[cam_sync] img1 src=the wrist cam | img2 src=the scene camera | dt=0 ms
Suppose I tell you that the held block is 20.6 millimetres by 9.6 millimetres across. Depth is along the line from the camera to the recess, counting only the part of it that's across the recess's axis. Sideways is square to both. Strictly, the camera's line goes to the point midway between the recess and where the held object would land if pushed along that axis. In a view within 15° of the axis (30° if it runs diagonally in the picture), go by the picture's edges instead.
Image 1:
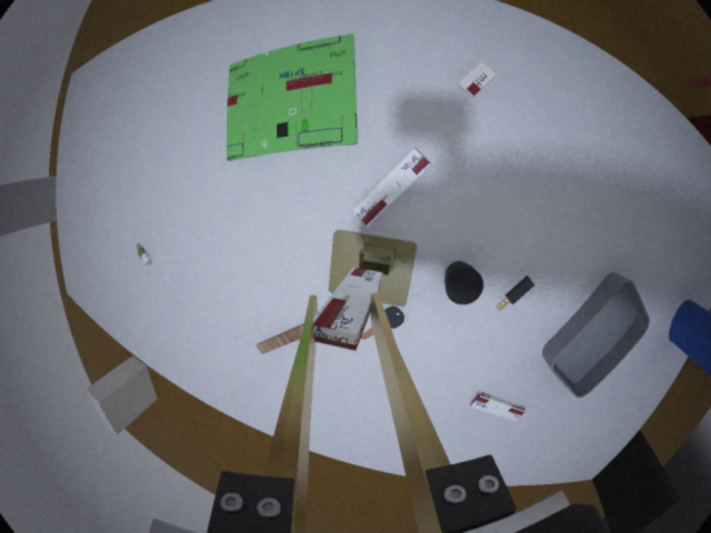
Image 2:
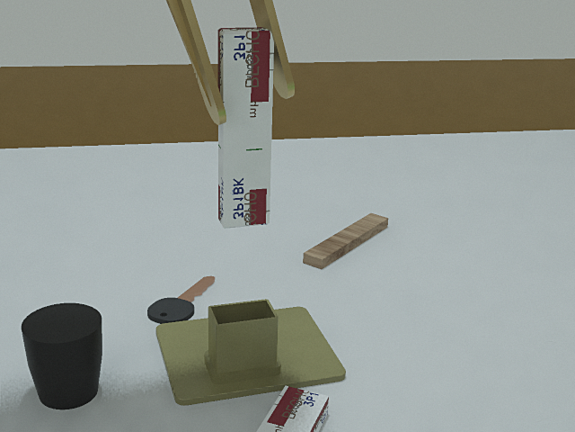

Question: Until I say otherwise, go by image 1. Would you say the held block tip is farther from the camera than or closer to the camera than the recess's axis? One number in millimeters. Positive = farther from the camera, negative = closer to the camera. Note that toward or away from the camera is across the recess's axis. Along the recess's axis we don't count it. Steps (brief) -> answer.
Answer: Image 1: leading end at (367, 276), recess at (374, 263)
Image 2: leading end at (243, 222), recess at (242, 311)
Let g be the gap along the axis, d the offset away from image 1's camera, and s the offset to the right in image 1
s ≈ -0.5 mm
In image 1 it looks 10.0 mm out along the axis: 0.3 g + 0.95 d = 10.0
In image 2 it looks 38.6 mm out along the axis: 0.86 g + 0.5 d + 0.05 s = 38.6
Solving: g = 47.5 mm, d = -4.5 mm
Answer: -4.5
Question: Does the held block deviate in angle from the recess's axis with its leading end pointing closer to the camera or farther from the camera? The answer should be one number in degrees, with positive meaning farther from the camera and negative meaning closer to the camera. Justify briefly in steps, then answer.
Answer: If it were straight, the held block would be seen about 20° from end-on
It's seen about 20° from end-on
Its rear end leans 20 - 20 = 0°
Answer: 0
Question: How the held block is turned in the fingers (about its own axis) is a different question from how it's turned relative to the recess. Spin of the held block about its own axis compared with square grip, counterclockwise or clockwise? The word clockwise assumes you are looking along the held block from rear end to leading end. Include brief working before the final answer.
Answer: Across its leading end, its midline runs from (353, 273) to (380, 278)
Square in the fingers, that would run from (353, 275) to (380, 277)
So it's rolled about 7° clockwise
Answer: Clockwise
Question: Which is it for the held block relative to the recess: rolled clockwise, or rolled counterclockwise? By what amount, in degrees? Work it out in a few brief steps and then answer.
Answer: Across its leading end, its midline runs from (353, 273) to (380, 278)
Matched to the recess, that would run from (353, 273) to (380, 278)
So it's rolled about 0°
Answer: 0 deg
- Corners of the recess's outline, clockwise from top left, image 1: (360, 252), (391, 257), (388, 275), (358, 270)
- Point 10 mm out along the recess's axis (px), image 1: (372, 267)
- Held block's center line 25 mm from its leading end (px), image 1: (360, 288)
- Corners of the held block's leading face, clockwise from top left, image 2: (220, 221), (262, 217), (266, 224), (224, 228)
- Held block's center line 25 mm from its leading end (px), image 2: (244, 168)
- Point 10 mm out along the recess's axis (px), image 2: (243, 293)
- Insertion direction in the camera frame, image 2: [-0.03, 0.92, 0.40]
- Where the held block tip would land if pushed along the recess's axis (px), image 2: (243, 316)
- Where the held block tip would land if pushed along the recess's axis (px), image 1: (376, 259)
